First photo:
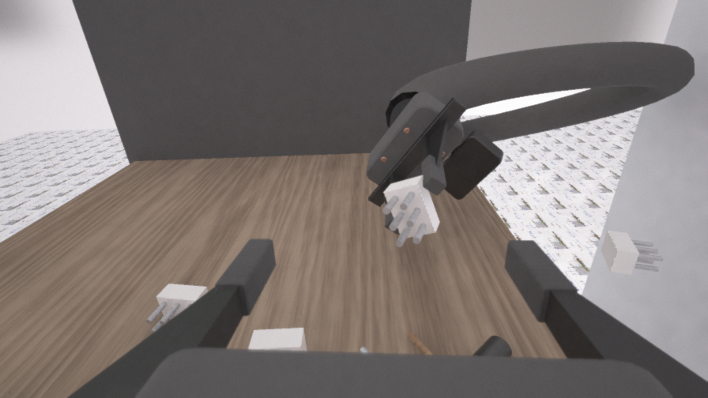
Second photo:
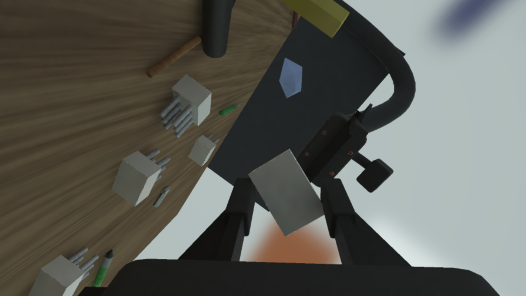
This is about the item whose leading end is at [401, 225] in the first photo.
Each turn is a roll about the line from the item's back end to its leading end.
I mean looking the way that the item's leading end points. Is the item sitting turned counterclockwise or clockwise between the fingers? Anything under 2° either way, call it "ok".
counterclockwise
